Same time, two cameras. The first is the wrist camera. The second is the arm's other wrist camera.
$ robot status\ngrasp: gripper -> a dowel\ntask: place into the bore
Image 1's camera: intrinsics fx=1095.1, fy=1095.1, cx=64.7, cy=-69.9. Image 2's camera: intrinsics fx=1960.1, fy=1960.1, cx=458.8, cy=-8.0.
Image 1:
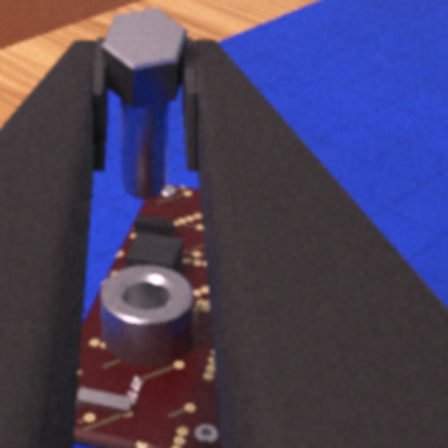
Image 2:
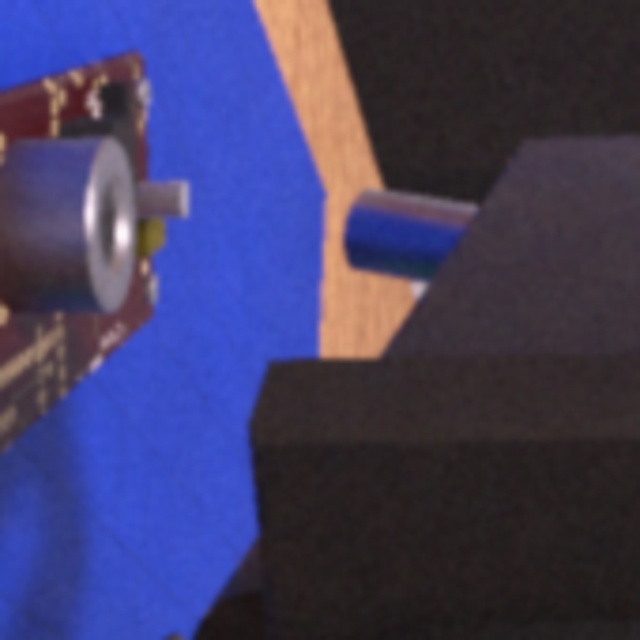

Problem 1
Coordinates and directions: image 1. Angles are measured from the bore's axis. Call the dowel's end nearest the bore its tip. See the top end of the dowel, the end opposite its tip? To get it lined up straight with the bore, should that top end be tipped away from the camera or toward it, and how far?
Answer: Away from the camera, 23 degrees.
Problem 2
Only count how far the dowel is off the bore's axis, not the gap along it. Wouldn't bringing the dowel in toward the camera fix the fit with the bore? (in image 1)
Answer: No
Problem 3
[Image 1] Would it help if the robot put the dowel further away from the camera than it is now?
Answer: Yes
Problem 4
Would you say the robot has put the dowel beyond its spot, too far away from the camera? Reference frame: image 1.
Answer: No
